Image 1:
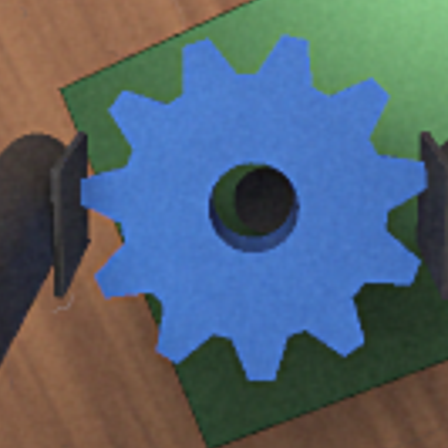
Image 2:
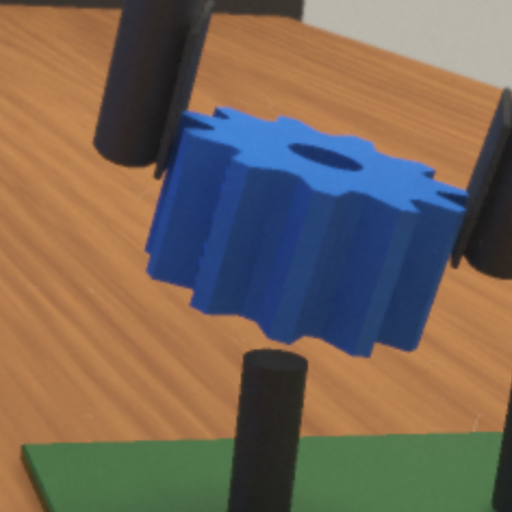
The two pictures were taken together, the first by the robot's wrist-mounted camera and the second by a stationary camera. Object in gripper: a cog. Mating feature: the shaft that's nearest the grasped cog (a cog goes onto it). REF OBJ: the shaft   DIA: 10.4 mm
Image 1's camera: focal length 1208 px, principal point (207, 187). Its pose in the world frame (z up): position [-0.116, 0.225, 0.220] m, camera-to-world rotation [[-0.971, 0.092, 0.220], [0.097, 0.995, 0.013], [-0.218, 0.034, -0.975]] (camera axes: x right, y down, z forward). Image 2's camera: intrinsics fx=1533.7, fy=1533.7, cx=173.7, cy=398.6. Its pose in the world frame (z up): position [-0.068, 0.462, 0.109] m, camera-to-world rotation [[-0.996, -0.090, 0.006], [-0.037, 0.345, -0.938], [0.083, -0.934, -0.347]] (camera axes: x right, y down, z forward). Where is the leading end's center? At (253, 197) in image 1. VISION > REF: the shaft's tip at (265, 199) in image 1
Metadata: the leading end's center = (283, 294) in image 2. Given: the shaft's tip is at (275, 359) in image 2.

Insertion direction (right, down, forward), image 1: [0.22, -0.03, 0.98]
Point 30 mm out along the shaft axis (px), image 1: (227, 209)
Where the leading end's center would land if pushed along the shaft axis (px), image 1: (265, 195)
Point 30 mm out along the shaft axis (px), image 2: (296, 173)
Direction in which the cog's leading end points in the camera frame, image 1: [0.04, -0.05, 1.00]
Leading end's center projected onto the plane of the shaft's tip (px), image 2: (275, 357)
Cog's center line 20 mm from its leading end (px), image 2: (320, 173)
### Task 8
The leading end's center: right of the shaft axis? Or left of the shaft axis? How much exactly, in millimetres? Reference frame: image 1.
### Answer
0.0 mm
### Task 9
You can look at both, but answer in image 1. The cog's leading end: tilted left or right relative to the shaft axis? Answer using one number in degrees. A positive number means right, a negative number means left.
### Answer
-10.4
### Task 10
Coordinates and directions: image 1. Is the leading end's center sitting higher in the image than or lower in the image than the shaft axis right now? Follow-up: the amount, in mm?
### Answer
Higher, 0.8 mm
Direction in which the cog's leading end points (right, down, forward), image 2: [-0.26, 0.89, 0.37]
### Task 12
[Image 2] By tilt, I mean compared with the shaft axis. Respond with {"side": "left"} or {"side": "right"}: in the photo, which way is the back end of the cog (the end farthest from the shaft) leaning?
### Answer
{"side": "right"}
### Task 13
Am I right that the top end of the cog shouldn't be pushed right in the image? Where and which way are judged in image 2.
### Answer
Yes
